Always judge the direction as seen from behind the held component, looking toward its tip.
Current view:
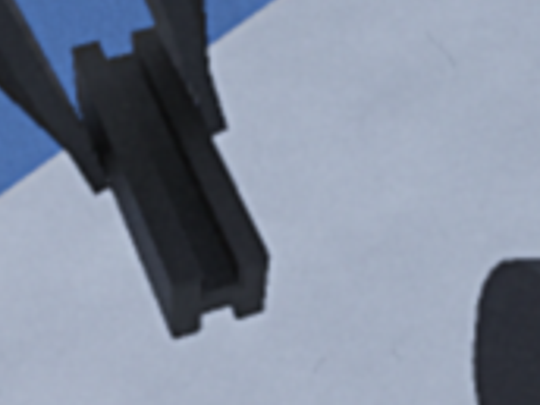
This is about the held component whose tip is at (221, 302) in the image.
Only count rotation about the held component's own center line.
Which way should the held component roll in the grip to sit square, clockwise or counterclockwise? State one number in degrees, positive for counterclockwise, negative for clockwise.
-15
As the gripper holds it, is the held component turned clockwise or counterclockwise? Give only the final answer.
Counterclockwise
